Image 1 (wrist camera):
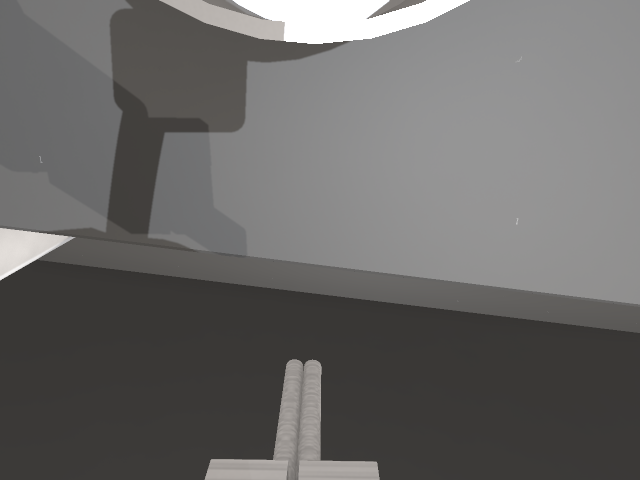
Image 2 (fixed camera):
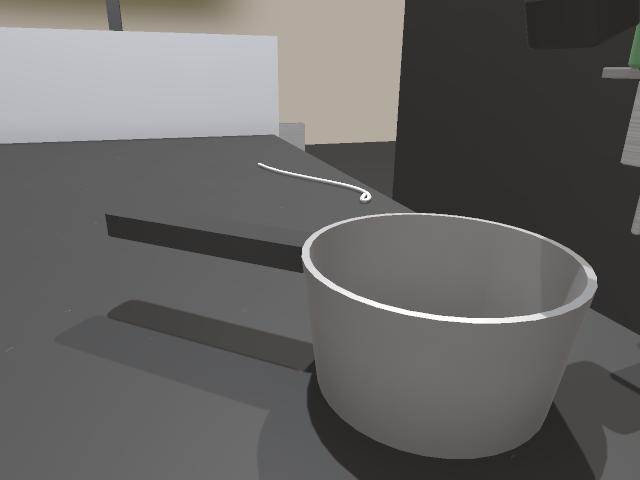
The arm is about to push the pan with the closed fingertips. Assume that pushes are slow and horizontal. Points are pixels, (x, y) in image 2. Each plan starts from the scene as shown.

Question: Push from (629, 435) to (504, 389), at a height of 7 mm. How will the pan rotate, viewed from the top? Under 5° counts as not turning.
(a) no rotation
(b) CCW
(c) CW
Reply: a

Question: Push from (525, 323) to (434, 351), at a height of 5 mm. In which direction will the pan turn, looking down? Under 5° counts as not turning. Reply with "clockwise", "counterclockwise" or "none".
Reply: none
